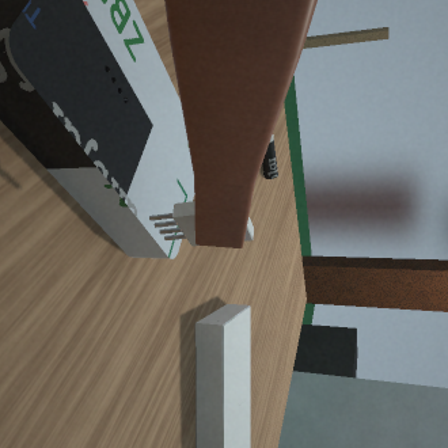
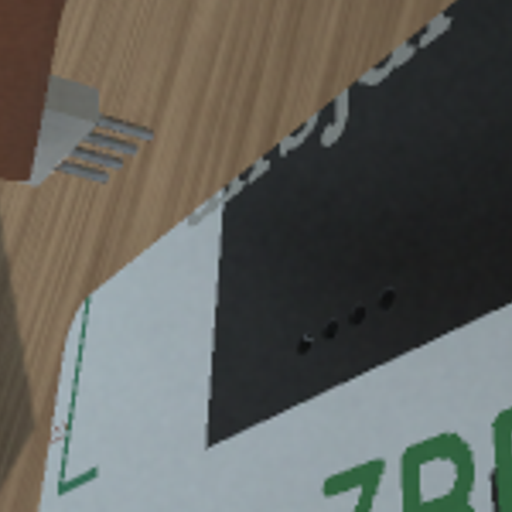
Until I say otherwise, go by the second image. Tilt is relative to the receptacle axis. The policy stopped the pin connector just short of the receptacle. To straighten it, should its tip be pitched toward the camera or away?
Its tip should be pitched toward the camera.
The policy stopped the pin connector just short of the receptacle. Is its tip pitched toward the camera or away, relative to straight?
Its tip is pitched away from the camera.
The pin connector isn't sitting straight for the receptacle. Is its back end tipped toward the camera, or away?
Toward
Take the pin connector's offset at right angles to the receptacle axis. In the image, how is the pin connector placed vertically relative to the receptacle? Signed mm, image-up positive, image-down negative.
+7 mm
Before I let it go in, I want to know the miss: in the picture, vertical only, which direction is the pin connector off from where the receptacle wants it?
Up
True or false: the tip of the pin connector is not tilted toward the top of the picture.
False
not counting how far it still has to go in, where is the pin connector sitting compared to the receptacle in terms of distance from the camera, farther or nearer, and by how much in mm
farther, 39 mm
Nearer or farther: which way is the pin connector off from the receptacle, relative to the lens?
Farther
